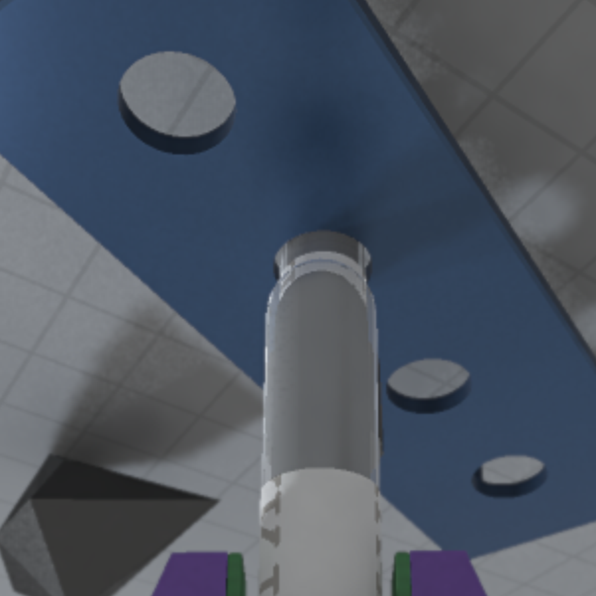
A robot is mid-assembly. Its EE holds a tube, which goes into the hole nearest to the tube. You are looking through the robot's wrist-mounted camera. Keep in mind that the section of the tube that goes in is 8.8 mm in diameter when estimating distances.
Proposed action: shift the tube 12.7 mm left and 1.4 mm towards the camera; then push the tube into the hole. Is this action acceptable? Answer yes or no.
No. Tilt the tube's rear end 7.2° towards the camera, pivoting on its tip. Then make that move, and push it straight in.
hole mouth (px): [177, 105]
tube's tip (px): [321, 271]
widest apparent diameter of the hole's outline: 121 px
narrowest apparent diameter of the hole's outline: 100 px
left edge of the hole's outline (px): [117, 101]
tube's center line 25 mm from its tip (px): [320, 554]
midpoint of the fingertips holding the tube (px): [318, 568]
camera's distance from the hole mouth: 10.1 cm
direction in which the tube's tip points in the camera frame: [0.01, -0.93, 0.37]
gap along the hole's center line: 17.2 mm
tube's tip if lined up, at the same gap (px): [164, 248]
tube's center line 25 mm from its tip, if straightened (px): [324, 534]
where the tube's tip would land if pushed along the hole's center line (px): [320, 130]
